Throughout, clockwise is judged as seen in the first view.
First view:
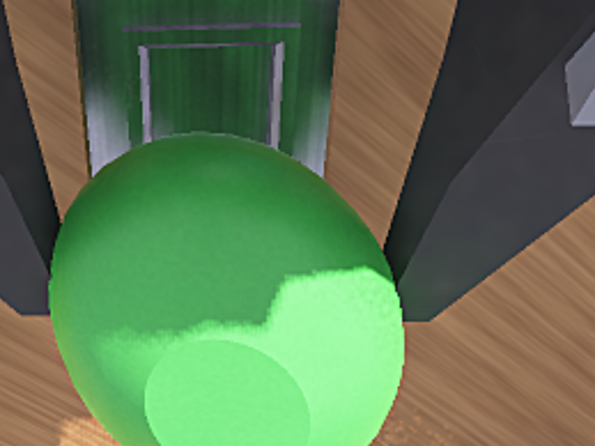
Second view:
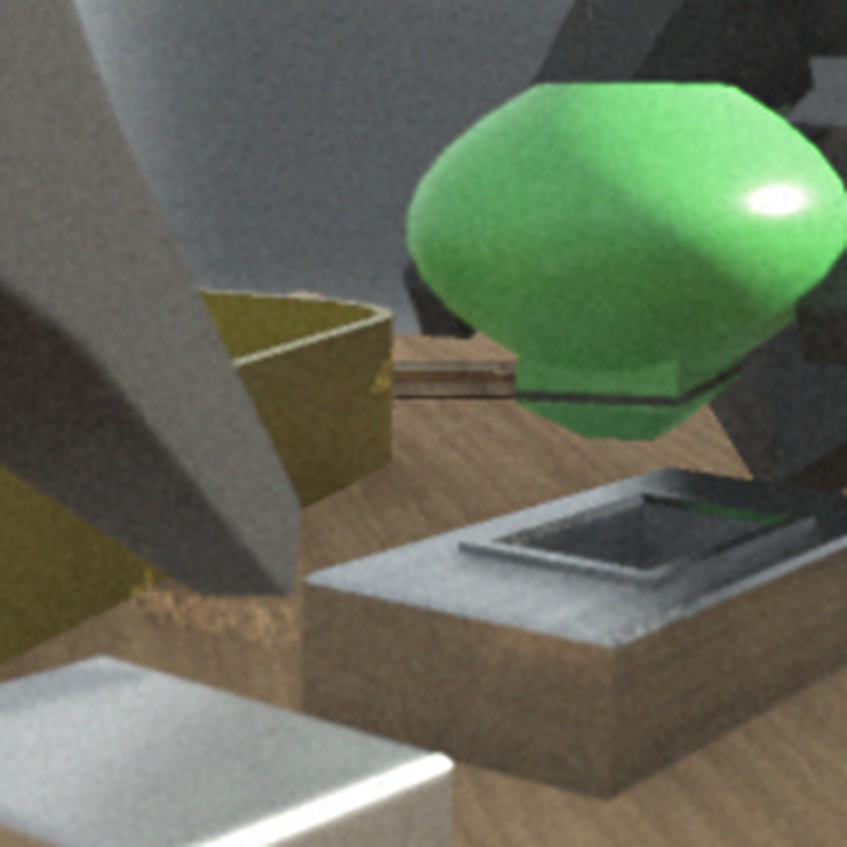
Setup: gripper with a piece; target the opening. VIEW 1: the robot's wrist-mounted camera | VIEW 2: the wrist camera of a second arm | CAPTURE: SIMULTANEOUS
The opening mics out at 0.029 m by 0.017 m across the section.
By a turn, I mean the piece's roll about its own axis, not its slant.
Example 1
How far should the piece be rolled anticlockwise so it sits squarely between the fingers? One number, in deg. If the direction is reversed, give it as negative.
-15.2
